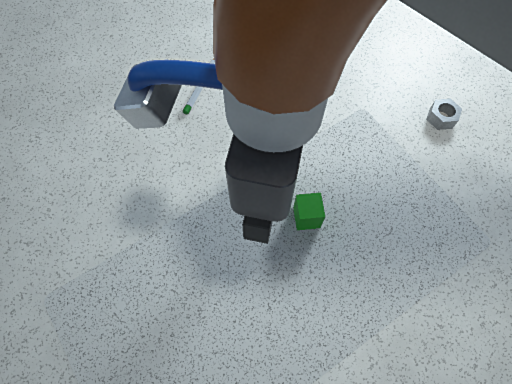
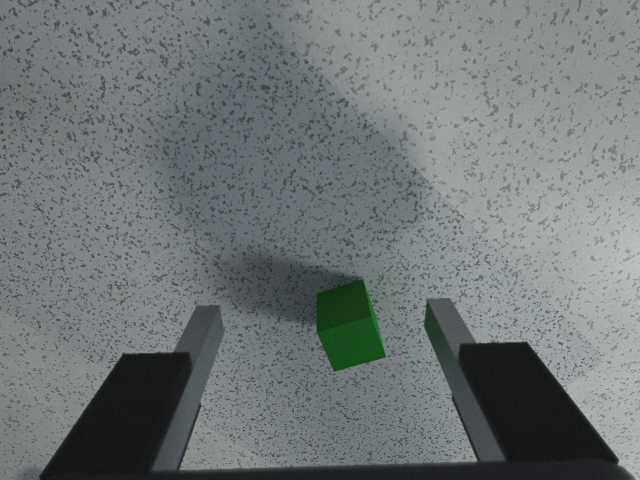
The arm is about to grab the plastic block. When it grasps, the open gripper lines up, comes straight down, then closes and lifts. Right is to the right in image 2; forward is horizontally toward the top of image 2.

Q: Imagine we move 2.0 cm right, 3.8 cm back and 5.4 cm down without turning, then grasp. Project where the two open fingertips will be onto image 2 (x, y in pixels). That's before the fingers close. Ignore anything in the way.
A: [291, 316] and [426, 312]

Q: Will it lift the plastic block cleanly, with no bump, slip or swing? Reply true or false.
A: true

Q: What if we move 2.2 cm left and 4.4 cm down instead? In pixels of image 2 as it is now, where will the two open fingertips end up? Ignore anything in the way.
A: [196, 260] and [351, 256]

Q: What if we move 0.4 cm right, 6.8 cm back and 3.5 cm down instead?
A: [260, 386] and [399, 382]

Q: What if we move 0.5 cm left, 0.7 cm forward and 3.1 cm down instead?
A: [225, 260] and [395, 255]

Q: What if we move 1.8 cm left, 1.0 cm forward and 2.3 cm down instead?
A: [187, 262] and [366, 257]
